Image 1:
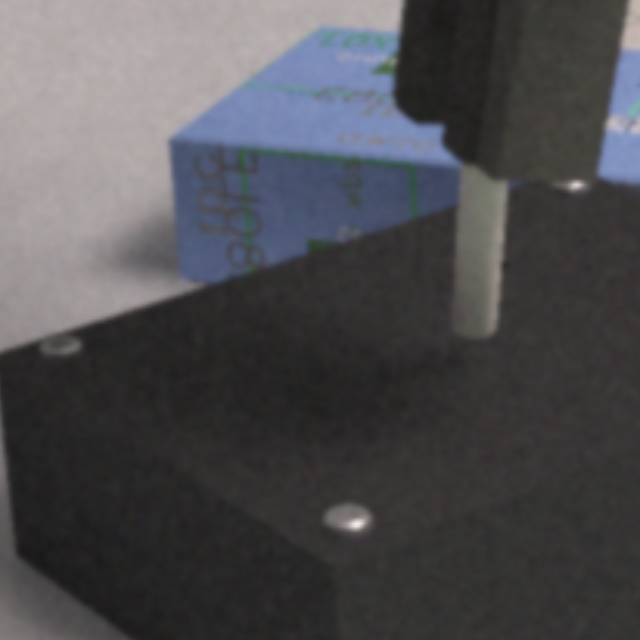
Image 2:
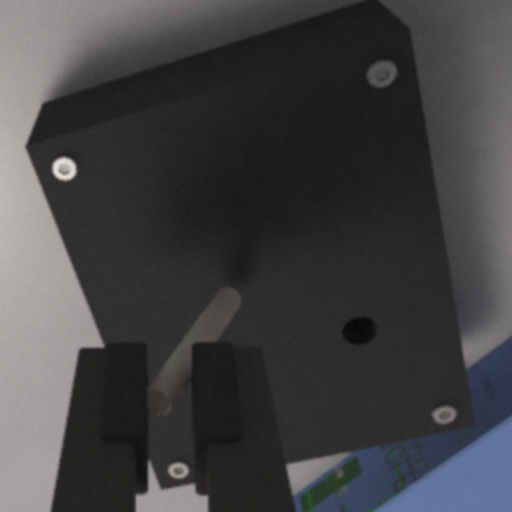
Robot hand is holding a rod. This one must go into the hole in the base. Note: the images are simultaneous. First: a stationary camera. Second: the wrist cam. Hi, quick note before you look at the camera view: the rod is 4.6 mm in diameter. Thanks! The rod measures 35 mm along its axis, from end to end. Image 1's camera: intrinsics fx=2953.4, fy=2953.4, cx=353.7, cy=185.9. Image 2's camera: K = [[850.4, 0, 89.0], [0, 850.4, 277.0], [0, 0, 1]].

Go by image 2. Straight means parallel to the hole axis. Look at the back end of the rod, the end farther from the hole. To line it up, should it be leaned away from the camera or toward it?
Away
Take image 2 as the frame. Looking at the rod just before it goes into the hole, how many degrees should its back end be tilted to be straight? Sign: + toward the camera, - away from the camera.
-9°
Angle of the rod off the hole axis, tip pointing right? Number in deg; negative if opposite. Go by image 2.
+20
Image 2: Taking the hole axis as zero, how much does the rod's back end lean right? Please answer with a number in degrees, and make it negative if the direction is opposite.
-20
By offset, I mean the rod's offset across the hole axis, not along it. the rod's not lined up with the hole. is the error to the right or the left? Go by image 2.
to the left
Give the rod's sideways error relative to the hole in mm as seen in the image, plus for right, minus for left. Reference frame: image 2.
-21 mm
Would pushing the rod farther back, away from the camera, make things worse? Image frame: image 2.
No
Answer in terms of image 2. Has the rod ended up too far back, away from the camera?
No
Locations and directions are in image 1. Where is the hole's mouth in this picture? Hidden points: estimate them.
(479, 268)
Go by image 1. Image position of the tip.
(473, 324)
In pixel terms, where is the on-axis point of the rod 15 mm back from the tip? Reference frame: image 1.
(481, 219)
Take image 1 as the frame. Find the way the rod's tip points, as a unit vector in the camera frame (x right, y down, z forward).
[-0.02, 0.74, 0.67]
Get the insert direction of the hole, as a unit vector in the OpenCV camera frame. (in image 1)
[0.06, 0.93, 0.35]
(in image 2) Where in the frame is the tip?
(229, 298)
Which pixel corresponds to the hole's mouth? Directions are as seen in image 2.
(359, 330)
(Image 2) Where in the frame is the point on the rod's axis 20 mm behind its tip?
(191, 352)
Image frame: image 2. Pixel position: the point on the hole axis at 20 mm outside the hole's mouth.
(383, 395)
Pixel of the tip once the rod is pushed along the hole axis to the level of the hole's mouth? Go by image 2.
(227, 285)
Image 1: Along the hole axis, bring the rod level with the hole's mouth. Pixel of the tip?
(475, 366)
